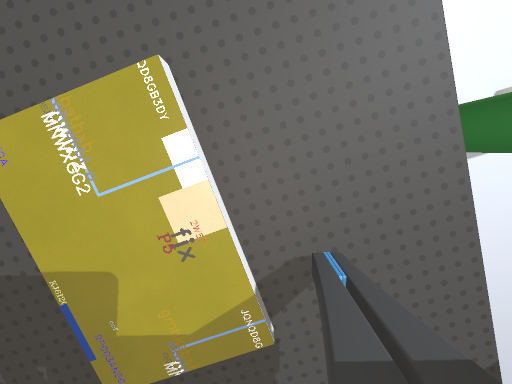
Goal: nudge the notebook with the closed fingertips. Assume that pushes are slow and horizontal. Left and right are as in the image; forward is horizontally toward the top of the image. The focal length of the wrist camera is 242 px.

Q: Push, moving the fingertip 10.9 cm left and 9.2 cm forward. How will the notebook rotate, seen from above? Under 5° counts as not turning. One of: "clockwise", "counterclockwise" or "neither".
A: counterclockwise

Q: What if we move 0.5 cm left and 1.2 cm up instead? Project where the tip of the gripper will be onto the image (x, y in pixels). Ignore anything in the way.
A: [322, 273]
